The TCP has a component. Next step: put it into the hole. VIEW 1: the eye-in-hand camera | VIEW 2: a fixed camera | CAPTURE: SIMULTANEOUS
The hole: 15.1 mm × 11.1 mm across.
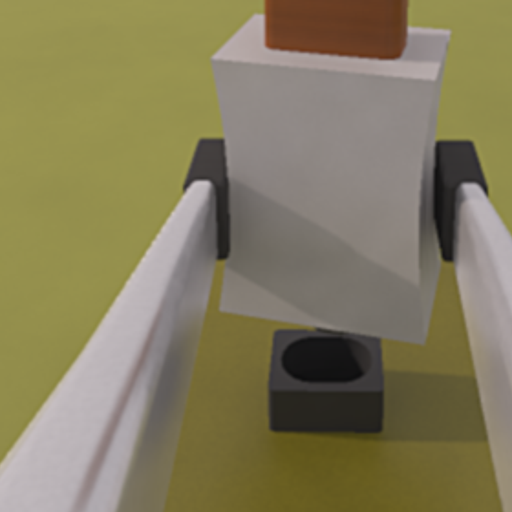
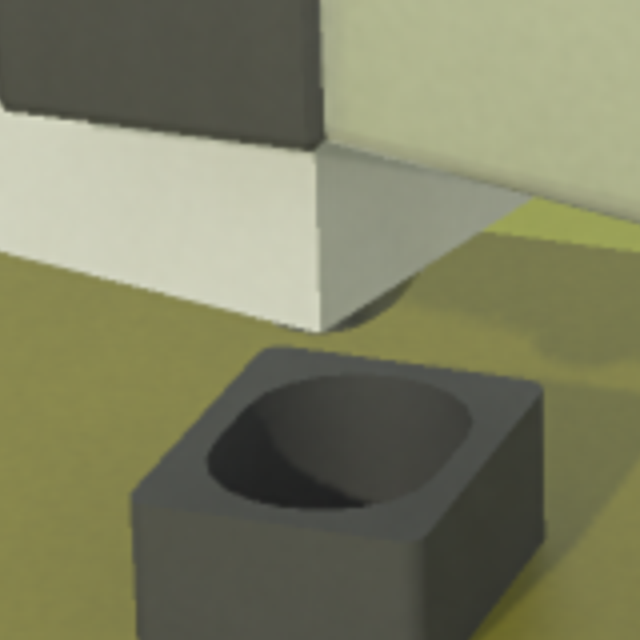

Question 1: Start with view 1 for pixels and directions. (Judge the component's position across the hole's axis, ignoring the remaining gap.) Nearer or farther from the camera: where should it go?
nearer
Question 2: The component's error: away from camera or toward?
Away from the camera.
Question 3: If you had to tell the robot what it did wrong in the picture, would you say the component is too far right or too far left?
I'd say it's too far right.
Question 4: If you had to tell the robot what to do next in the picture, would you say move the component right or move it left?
I'd say move it left.
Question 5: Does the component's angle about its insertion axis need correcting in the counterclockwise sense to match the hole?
Yes.
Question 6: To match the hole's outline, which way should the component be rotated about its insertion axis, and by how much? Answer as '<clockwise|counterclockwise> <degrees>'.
counterclockwise 13
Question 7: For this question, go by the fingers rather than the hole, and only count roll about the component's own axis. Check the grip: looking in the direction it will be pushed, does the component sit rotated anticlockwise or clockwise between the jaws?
It sits rotated clockwise between the jaws.
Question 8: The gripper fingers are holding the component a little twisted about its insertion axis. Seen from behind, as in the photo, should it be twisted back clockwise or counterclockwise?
Counterclockwise
